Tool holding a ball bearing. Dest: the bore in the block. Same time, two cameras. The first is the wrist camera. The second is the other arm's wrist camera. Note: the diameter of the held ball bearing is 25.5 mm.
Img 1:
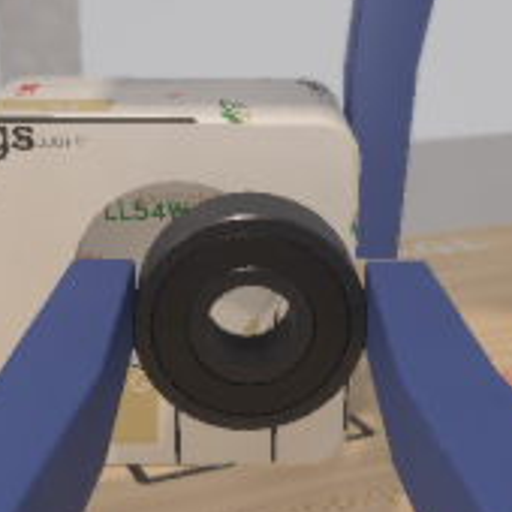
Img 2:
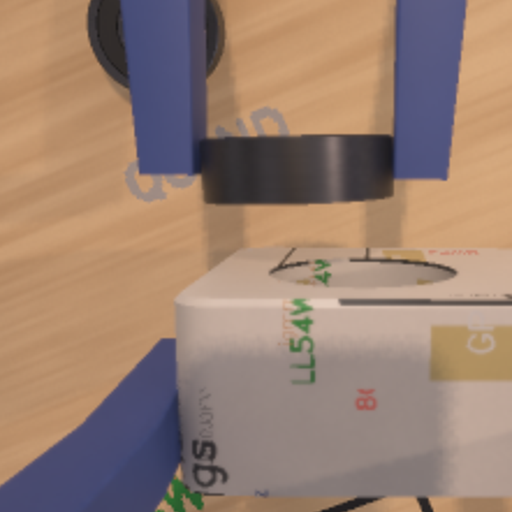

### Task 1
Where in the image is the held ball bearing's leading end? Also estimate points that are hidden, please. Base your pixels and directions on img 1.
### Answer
(247, 297)
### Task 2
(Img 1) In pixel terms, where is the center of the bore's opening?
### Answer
(177, 281)
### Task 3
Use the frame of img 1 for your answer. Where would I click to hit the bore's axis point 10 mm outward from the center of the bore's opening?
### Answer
(173, 315)
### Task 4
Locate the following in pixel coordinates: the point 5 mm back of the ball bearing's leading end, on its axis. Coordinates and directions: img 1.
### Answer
(249, 315)
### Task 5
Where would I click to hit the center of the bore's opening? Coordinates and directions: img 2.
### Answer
(363, 271)
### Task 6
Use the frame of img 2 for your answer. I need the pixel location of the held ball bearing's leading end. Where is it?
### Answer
(299, 198)
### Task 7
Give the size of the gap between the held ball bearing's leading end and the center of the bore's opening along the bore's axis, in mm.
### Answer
10.4 mm
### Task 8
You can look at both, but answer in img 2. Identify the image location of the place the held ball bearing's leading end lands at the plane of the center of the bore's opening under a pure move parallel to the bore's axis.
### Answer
(300, 273)
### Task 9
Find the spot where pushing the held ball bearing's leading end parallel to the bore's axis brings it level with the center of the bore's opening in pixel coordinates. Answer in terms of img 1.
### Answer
(246, 263)
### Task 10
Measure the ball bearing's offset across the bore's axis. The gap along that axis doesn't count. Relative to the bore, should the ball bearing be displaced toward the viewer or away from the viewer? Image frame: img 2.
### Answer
Away from the viewer
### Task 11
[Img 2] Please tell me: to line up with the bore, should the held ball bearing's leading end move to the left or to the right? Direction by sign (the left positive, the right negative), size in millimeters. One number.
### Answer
-8.8
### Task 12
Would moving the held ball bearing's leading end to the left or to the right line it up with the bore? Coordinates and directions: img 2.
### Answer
Right
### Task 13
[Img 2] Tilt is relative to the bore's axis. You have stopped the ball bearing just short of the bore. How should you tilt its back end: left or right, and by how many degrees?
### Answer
Right, 2°
